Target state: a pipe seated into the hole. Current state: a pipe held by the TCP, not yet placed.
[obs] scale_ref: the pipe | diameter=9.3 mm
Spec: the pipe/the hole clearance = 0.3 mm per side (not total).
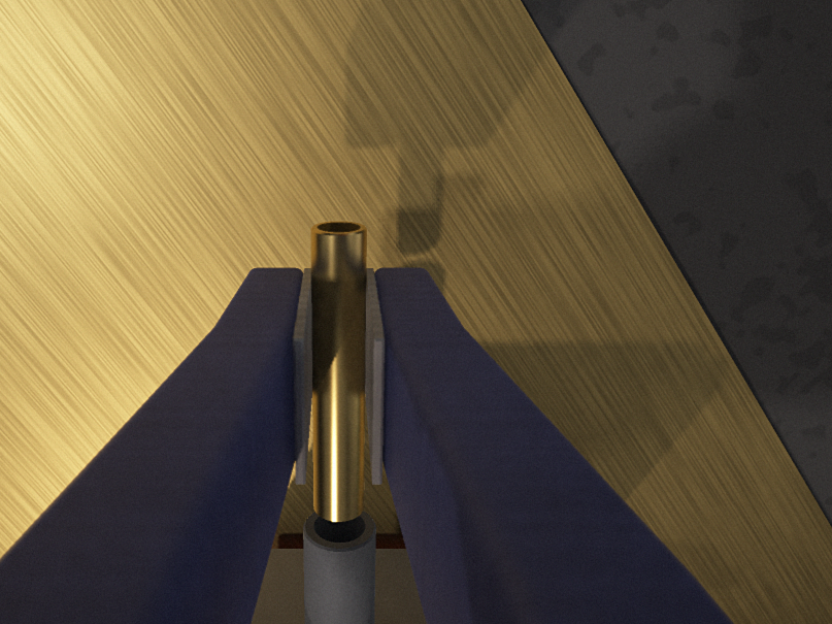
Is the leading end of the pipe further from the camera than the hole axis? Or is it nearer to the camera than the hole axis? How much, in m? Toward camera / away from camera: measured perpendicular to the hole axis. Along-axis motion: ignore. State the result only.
nearer, 0.0035 m
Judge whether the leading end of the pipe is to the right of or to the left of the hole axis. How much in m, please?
left, 0.0002 m
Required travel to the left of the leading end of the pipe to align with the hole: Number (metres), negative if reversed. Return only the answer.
-0.0002
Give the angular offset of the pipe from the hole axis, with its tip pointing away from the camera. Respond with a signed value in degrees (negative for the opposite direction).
0
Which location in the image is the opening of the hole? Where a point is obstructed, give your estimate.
[339, 525]
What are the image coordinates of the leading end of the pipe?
[338, 505]
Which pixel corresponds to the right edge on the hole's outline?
[365, 525]
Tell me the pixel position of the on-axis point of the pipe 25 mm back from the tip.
[338, 382]
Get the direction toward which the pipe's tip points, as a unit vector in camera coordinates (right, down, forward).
[0.00, 0.96, 0.27]
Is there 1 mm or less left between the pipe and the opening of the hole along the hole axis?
no
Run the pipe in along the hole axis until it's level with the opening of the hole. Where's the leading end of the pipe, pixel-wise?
[338, 537]
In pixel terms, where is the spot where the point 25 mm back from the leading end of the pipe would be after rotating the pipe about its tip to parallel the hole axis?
[338, 382]
